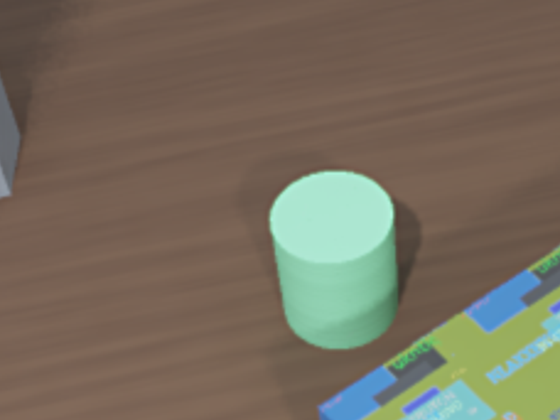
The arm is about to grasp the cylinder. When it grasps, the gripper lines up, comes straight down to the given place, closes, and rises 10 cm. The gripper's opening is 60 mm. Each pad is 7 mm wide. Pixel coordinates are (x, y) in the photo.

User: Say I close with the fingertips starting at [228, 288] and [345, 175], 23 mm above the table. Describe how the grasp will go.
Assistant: A finger catches its edge, and pushes it aside.
